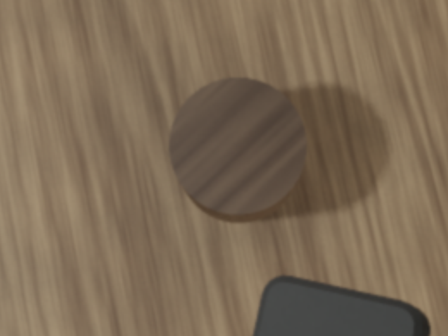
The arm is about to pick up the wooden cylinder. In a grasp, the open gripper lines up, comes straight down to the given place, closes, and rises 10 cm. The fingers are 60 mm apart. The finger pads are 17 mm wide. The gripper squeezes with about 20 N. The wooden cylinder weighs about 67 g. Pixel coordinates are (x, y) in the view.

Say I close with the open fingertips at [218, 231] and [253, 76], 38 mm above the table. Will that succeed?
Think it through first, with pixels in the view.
Way in: clear.
The fingers overlap it by 19 mm from their tips.
Width at the pads: 49 mm
Once gripped, the pads press on it head-on.
Weight: about 67 g
Center of mass: [238, 153], 1 mm horizontally from the middle of where it's gripped
The pads can hold that.
Answer: Yes
